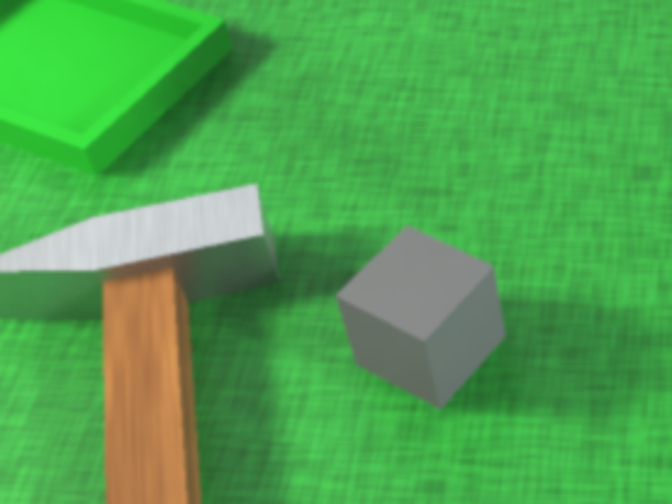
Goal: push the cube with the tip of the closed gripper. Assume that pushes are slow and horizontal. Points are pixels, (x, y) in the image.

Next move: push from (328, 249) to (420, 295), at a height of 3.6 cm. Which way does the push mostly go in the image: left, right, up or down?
right

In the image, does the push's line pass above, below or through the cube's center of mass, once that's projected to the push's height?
Through it

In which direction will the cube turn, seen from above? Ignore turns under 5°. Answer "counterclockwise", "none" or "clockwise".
none
